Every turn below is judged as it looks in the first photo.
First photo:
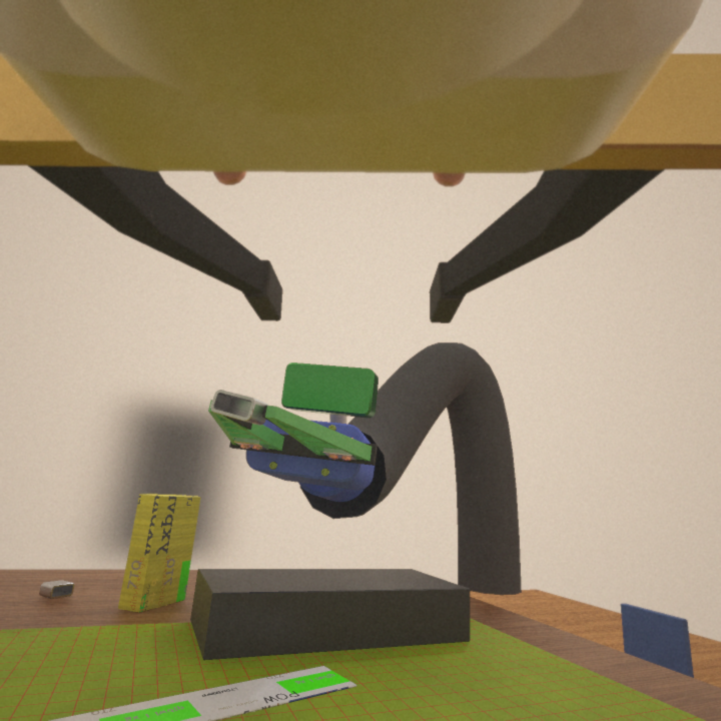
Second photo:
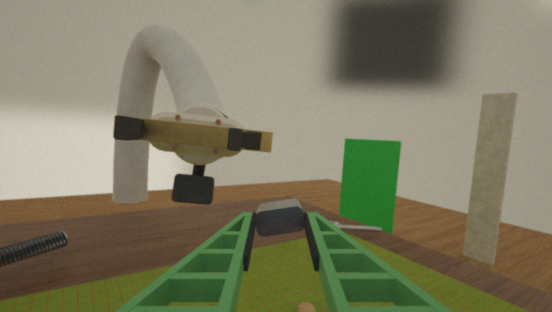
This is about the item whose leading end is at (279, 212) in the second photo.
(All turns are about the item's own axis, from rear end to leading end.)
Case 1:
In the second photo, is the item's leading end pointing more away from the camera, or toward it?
Away

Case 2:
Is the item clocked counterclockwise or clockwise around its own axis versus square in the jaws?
Clockwise
